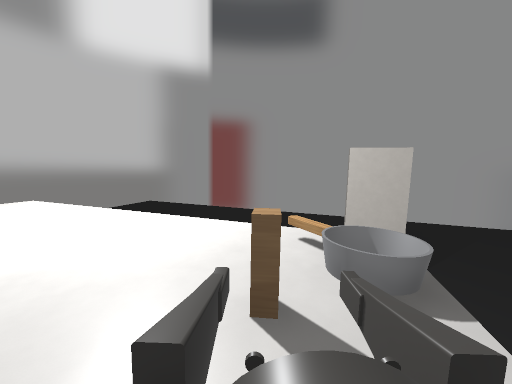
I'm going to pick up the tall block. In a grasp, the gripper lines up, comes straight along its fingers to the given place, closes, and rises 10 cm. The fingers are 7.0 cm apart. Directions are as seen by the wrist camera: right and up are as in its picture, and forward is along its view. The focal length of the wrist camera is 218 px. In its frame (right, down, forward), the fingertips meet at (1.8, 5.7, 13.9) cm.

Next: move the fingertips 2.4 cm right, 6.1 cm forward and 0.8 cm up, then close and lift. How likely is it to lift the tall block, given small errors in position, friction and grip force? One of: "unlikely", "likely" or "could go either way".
unlikely

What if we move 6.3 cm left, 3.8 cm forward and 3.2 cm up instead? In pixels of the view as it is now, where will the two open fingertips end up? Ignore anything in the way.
(157, 222) and (243, 224)

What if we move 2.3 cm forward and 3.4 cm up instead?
(233, 222) and (327, 224)
